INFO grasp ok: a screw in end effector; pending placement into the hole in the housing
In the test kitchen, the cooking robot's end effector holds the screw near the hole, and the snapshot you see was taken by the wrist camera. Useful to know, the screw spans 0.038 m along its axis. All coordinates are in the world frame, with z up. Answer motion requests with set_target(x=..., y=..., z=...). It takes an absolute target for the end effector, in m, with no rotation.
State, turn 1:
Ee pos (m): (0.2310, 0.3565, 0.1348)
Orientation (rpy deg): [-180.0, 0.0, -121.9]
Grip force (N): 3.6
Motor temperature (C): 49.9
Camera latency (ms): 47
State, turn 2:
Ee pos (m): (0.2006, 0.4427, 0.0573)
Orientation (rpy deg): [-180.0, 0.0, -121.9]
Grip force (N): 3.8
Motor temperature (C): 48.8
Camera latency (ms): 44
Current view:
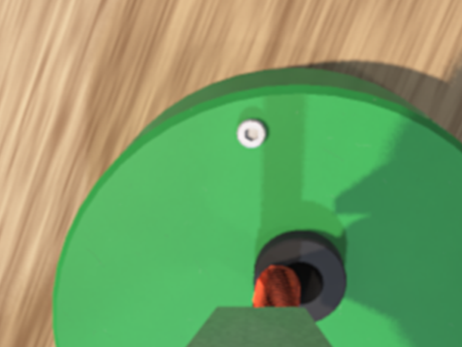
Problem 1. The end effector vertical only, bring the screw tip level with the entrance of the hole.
set_target(x=0.2006, y=0.4427, z=0.0560)

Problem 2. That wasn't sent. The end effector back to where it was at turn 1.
set_target(x=0.2310, y=0.3565, z=0.1348)
